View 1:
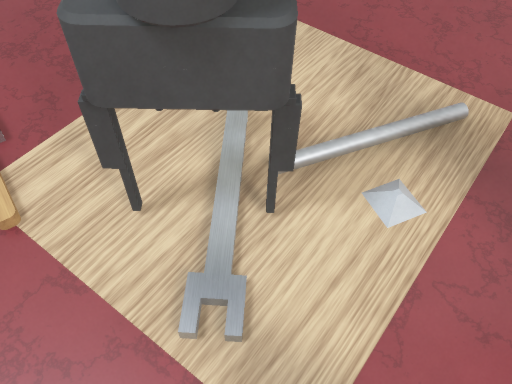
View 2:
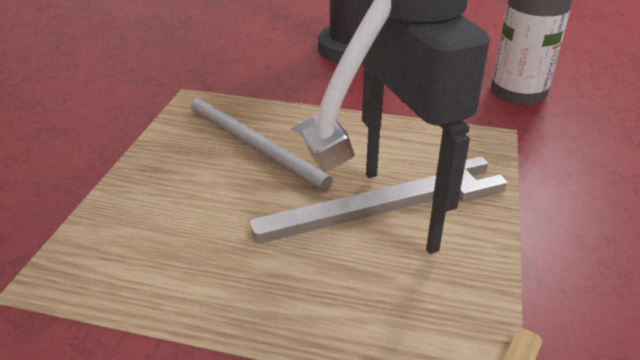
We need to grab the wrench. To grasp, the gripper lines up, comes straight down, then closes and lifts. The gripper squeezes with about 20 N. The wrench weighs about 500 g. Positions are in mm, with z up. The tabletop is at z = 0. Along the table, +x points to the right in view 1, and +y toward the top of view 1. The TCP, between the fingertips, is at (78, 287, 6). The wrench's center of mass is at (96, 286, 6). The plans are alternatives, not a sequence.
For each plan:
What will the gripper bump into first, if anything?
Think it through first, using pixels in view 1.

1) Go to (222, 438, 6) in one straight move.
Path of the gripper's tip: (204, 208) to (352, 92)
Height above the table: 6 mm to 6 mm
After 66 mm, a finger hits the steel rod at (315, 161).
Answer: The steel rod

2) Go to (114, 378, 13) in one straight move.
Path of the gripper's tip: (204, 208) to (249, 125)
Height above the table: 6 mm to 13 mm
After 38 mm, a finger hits the steel rod at (282, 169).
Answer: The steel rod
